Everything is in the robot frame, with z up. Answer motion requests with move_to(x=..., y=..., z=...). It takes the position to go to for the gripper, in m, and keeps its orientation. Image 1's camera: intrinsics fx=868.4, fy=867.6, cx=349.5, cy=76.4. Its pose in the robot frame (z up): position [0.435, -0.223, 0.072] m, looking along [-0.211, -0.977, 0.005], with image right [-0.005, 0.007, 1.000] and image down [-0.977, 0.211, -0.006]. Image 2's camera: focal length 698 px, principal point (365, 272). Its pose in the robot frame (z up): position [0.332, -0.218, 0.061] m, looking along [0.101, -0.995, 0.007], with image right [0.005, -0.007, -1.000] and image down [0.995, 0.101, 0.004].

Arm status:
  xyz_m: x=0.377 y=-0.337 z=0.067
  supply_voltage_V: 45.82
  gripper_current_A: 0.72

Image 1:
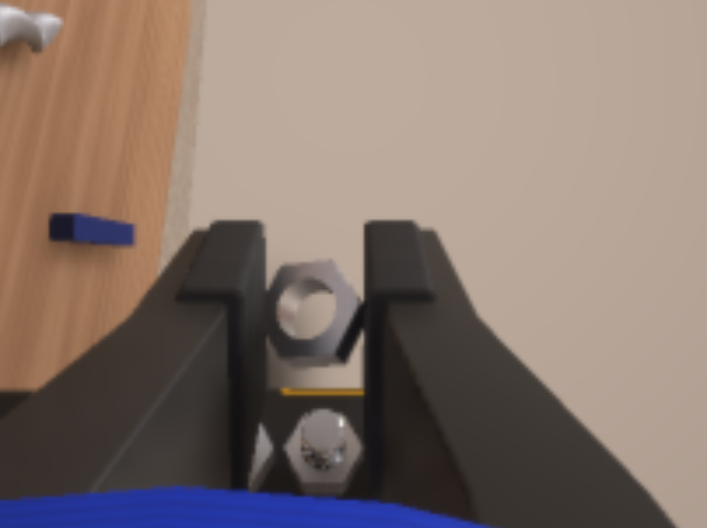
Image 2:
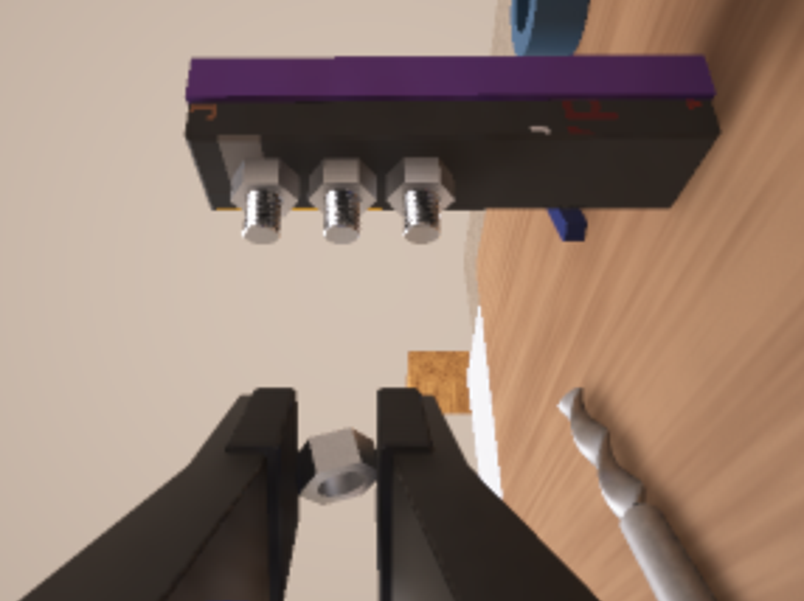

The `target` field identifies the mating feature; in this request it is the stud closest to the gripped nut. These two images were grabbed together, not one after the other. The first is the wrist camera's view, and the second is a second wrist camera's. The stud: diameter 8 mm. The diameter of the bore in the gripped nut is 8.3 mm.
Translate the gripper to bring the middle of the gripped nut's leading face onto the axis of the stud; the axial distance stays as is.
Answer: move_to(x=0.378, y=-0.339, z=0.066)
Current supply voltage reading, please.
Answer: 45.82 V
